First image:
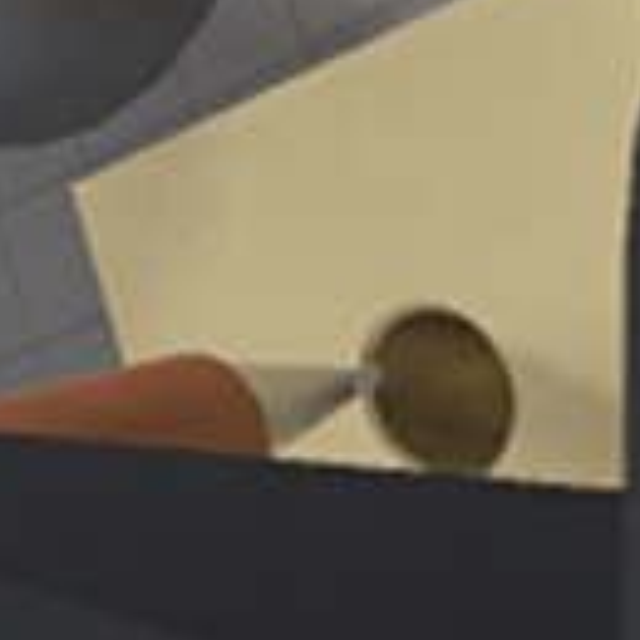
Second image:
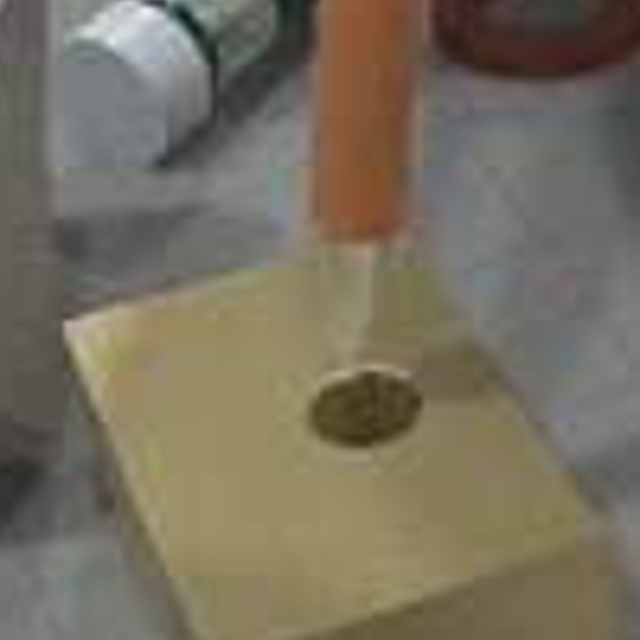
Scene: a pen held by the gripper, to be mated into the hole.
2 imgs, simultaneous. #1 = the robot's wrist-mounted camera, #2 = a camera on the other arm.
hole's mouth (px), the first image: (434, 391)
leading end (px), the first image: (376, 374)
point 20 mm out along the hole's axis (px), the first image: (247, 386)
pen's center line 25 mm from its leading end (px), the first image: (163, 433)
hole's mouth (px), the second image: (364, 405)
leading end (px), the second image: (348, 380)
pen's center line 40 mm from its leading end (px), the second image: (368, 39)
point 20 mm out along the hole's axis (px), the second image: (338, 255)
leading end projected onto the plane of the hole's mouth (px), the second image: (354, 414)
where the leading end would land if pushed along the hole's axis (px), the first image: (418, 375)
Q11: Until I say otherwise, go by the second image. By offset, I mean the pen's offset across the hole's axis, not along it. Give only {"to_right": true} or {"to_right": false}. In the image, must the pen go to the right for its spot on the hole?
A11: {"to_right": true}
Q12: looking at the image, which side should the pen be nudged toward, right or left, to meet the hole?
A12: right
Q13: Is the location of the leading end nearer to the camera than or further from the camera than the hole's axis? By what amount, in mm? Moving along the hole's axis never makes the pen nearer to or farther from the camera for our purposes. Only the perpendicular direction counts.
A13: nearer, 1.1 mm
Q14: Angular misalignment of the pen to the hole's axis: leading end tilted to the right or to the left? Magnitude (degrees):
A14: left, 10°
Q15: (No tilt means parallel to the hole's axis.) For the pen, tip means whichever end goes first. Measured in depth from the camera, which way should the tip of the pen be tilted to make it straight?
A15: Away from the camera
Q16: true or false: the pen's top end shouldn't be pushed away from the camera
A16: true
